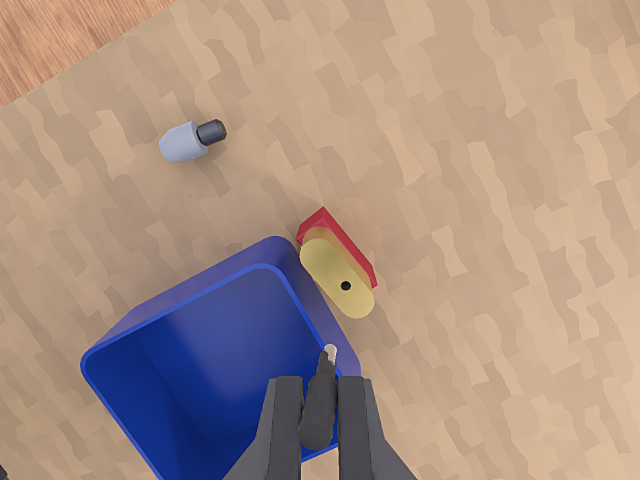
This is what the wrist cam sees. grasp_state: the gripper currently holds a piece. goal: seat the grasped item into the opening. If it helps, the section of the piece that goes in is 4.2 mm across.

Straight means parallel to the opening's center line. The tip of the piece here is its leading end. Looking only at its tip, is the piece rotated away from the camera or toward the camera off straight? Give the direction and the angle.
Toward the camera, 4.3°

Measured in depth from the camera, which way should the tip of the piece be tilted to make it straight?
Away from the camera

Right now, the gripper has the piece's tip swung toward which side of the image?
Right

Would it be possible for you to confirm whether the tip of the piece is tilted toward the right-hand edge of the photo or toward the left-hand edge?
It is tilted toward the right-hand edge.

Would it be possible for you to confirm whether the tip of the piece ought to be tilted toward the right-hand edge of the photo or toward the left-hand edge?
It ought to be tilted toward the left-hand edge.

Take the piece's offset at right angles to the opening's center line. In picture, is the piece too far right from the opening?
No
